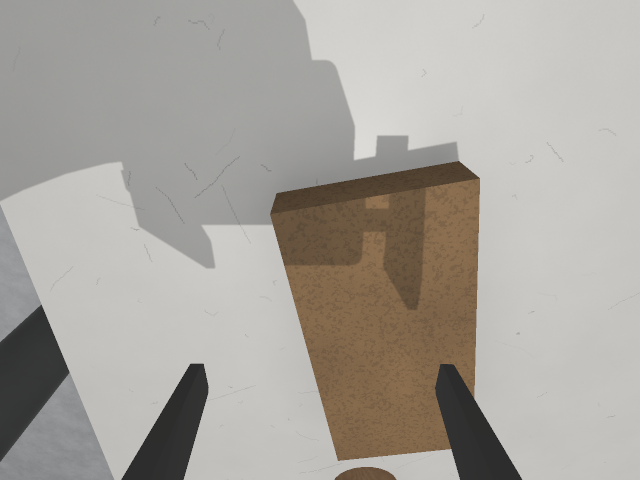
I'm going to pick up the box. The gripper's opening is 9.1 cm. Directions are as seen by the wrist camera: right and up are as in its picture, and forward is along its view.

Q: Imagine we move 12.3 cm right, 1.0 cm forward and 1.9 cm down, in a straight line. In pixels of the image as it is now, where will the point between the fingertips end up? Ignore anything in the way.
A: (614, 412)

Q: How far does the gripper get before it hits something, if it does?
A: All the way

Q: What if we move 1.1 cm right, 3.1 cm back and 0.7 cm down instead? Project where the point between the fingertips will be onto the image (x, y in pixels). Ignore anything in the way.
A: (357, 435)

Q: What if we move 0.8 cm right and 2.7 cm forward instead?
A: (338, 354)

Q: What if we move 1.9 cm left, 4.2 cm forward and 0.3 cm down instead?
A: (283, 351)

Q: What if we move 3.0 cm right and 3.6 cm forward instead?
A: (383, 348)

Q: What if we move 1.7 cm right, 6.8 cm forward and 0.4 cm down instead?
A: (351, 339)

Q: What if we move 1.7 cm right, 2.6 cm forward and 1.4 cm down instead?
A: (357, 385)
